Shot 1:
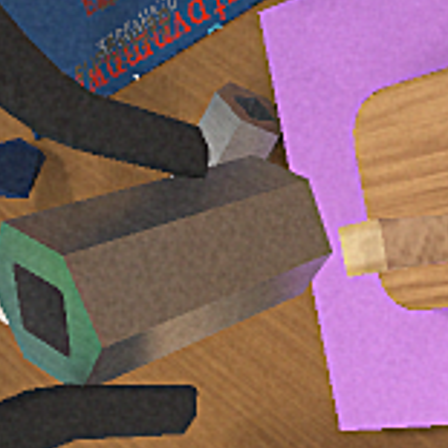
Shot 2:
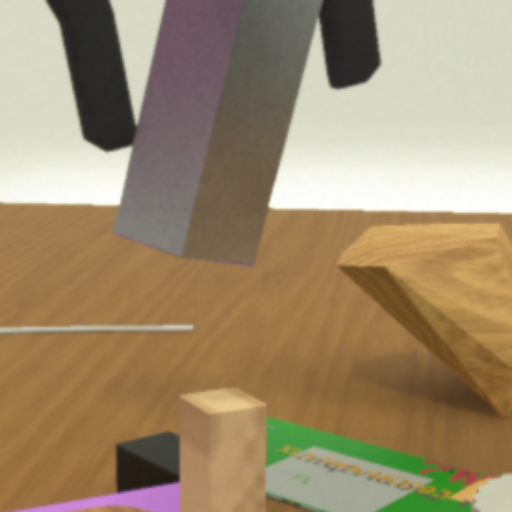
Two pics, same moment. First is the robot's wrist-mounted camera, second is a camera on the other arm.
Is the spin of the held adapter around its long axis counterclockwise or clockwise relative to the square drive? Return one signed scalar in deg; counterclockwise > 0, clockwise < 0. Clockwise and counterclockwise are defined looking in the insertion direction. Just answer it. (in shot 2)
-30
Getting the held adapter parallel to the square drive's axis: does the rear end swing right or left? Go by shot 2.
Left
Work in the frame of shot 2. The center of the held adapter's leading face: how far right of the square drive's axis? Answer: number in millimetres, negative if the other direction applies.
-5
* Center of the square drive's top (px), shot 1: [362, 248]
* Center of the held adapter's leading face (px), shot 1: [279, 225]
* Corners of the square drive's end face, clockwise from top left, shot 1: [337, 227], [378, 218], [387, 270], [347, 277]
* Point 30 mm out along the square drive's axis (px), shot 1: [245, 261]
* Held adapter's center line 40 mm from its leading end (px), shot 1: [47, 308]
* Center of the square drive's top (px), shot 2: [222, 400]
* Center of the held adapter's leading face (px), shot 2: [184, 242]
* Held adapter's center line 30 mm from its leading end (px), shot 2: [235, 31]
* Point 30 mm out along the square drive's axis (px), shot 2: [223, 195]
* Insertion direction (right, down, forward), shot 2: [0.03, 0.98, 0.20]
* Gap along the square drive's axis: 23 mm
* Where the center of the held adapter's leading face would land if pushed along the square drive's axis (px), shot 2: [184, 400]
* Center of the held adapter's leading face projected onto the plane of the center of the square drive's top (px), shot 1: [367, 219]
